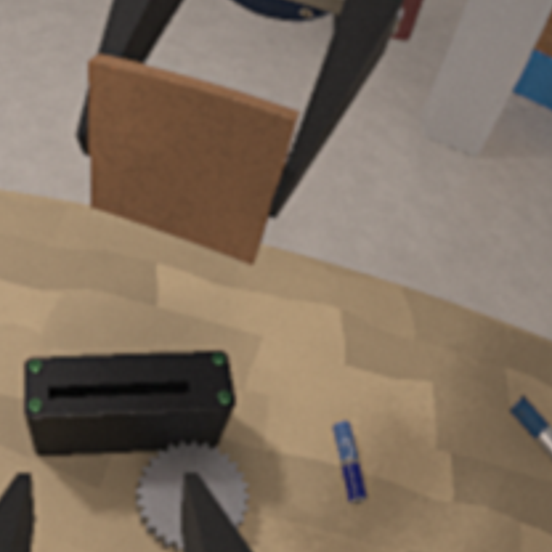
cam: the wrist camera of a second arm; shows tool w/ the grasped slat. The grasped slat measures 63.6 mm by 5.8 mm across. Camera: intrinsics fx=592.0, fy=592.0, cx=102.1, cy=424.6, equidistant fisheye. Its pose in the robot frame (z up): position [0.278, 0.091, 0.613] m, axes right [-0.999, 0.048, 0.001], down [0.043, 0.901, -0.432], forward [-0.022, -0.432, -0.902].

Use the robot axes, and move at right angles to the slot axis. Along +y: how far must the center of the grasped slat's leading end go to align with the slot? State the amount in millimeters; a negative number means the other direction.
22.4
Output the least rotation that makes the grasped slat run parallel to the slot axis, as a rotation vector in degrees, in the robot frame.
[0, 0, 0]
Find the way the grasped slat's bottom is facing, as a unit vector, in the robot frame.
[0.00, 0.00, -1.00]
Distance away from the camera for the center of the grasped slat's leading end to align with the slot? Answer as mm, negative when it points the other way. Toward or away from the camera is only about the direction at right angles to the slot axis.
-25.2
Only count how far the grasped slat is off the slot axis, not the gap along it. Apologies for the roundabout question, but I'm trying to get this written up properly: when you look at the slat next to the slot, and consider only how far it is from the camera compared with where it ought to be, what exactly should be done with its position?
Move it closer to the camera
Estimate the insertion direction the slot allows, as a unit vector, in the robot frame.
[0.00, 0.00, -1.00]
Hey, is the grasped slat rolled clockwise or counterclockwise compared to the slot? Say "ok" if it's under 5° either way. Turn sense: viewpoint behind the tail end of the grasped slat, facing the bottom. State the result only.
clockwise
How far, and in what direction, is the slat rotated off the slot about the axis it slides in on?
29 degrees clockwise
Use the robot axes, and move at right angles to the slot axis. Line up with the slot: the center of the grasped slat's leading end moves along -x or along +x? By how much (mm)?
18.9 mm +x
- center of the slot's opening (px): (119, 389)
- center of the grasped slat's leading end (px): (172, 230)
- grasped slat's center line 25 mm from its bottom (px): (179, 178)
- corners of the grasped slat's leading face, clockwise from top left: (97, 198), (257, 255), (252, 266), (90, 208)
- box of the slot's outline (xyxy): [47, 380, 190, 399]
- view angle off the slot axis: 29°
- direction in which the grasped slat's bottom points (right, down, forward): [0.00, 0.43, 0.90]
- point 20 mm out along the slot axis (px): (120, 366)
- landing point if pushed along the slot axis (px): (156, 346)
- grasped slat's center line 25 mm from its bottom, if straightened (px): (179, 178)
